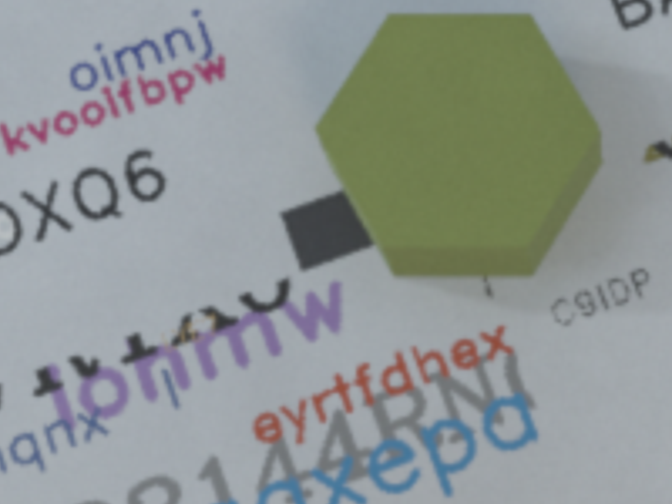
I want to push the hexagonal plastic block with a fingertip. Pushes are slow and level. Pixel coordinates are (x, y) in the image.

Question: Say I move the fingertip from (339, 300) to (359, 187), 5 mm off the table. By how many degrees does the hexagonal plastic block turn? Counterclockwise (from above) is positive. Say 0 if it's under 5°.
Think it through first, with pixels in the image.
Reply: In the image, it goes mostly up.
The center of mass is at (461, 146). Projected to the push's height, it's at (463, 155).
The push's line passes left of the center of mass.
Pushing up, left of the center of mass, turns it clockwise.
Answer: -13
